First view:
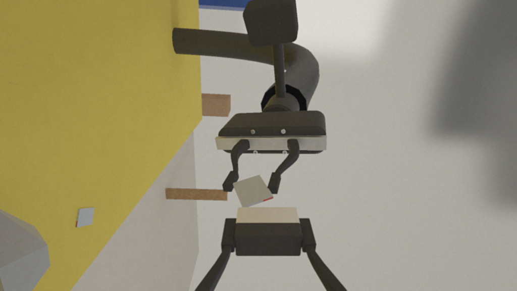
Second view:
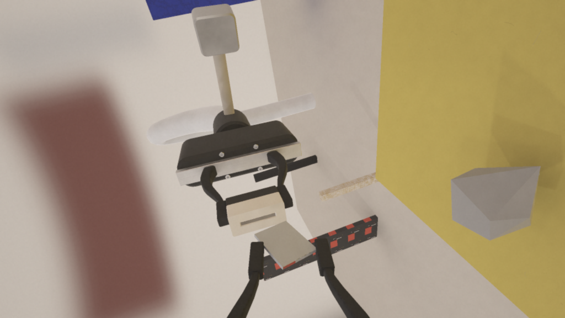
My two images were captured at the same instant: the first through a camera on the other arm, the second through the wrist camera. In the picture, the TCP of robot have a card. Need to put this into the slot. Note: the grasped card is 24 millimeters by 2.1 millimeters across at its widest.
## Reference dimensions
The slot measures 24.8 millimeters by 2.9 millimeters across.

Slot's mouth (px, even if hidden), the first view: (267, 217)
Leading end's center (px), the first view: (258, 202)
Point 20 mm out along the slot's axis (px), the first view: (266, 198)
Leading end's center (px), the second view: (270, 228)
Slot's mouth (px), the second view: (258, 219)
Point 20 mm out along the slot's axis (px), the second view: (264, 239)
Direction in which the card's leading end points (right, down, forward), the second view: [-0.56, -0.33, 0.76]
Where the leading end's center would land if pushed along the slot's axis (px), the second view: (266, 215)
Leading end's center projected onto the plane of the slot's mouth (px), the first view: (258, 215)
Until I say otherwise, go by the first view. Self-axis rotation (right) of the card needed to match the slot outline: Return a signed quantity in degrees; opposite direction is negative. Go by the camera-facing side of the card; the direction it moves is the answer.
8
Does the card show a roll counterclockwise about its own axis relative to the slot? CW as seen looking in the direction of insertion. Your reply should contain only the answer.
No
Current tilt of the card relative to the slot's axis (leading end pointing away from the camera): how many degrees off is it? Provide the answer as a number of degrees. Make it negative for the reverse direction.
-1
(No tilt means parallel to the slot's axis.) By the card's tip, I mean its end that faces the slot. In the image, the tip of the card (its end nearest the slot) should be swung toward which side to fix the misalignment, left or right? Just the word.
left
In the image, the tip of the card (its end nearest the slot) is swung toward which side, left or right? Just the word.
right
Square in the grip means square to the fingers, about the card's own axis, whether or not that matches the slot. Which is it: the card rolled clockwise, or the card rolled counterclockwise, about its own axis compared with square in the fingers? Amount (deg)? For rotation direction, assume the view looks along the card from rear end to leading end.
Clockwise, 1 degree
